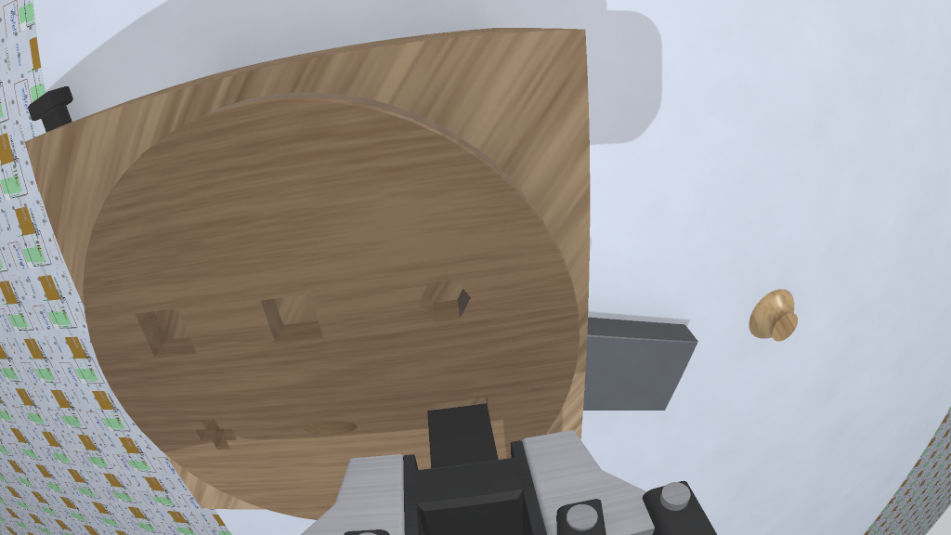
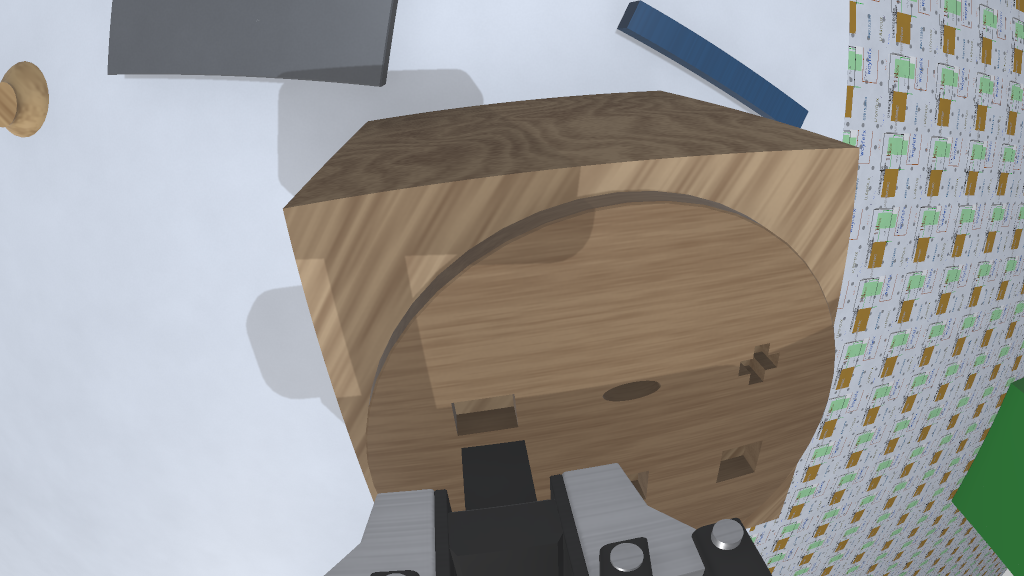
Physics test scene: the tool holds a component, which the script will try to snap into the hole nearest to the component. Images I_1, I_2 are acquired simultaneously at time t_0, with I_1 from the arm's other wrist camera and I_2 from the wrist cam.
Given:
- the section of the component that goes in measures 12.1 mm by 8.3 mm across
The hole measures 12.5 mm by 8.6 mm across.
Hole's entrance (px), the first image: (461, 414)
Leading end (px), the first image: (459, 421)
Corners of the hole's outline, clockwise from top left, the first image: (431, 404), (487, 396), (490, 423), (436, 430)
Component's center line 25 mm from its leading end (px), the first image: (472, 519)
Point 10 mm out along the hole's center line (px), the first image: (465, 447)
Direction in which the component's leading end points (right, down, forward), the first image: [-0.11, -0.43, 0.89]
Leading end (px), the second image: (494, 459)
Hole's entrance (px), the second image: (485, 415)
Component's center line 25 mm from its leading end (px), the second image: (509, 564)
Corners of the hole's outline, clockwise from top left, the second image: (451, 403), (514, 393), (518, 427), (457, 435)
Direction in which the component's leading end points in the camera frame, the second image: [-0.11, -0.43, 0.89]
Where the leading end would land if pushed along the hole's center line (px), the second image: (491, 434)
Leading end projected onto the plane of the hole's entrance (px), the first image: (456, 397)
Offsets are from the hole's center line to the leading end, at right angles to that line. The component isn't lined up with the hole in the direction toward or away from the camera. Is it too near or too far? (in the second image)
Too far
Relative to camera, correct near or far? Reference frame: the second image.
Near
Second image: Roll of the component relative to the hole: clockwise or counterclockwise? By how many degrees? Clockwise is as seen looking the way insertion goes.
Clockwise, 1°
